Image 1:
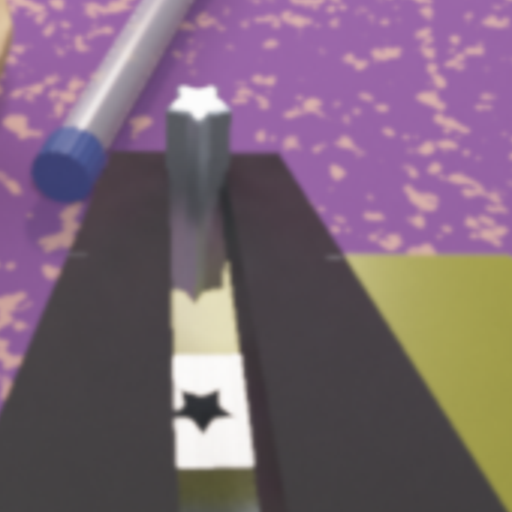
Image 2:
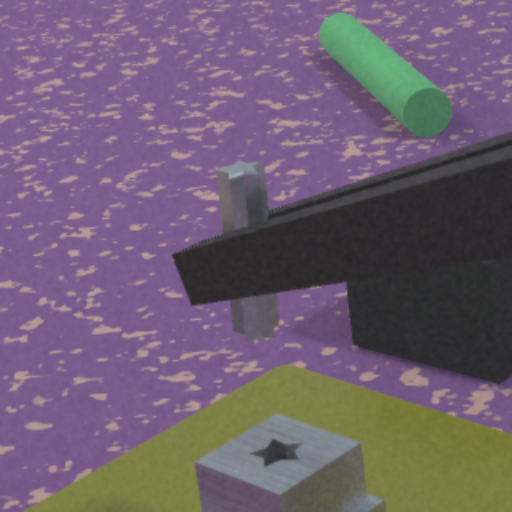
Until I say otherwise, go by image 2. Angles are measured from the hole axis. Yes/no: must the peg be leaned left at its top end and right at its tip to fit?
yes
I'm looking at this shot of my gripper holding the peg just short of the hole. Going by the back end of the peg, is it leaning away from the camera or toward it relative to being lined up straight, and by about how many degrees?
Toward the camera, 2.1°
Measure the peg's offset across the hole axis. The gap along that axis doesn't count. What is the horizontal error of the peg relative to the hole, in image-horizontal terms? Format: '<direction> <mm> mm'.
left 1 mm
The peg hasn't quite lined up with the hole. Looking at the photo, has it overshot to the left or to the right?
It has overshot to the left.
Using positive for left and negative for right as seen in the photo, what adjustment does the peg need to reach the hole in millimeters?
-1 mm
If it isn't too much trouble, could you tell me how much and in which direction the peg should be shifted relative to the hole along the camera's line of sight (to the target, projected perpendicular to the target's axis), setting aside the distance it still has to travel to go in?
1 mm away from the camera
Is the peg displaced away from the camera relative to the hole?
No
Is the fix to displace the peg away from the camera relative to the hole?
Yes
